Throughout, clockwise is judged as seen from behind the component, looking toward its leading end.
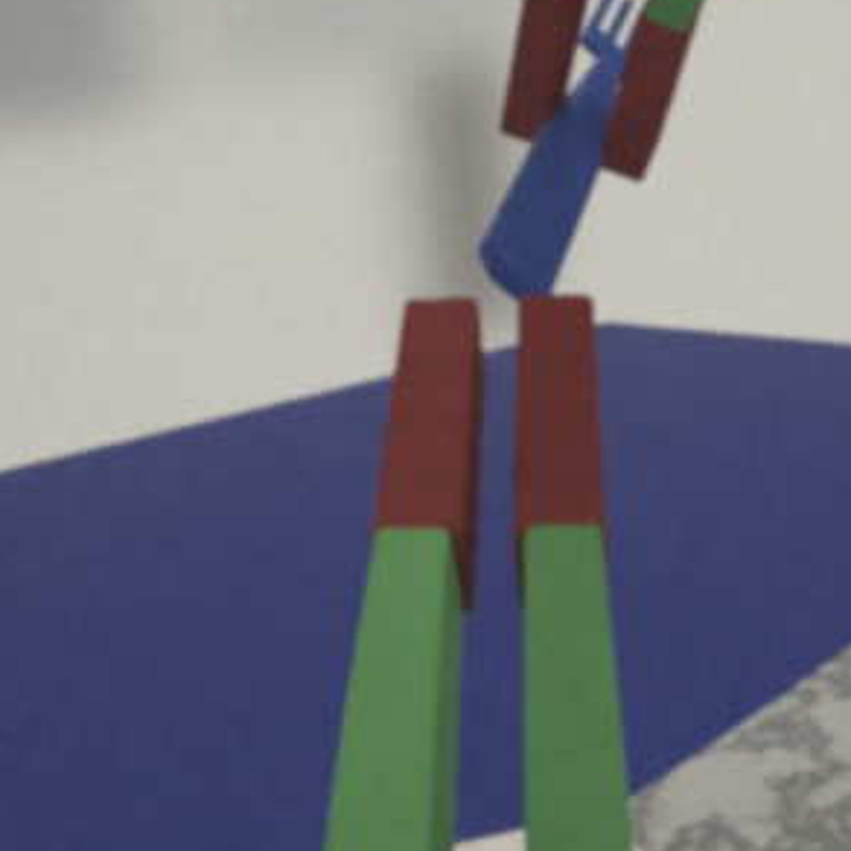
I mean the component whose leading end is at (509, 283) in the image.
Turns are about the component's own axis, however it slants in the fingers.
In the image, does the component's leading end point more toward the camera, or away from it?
toward

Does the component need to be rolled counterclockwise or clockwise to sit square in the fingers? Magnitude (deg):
clockwise, 28°

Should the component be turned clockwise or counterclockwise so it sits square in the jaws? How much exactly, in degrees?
clockwise, 28°
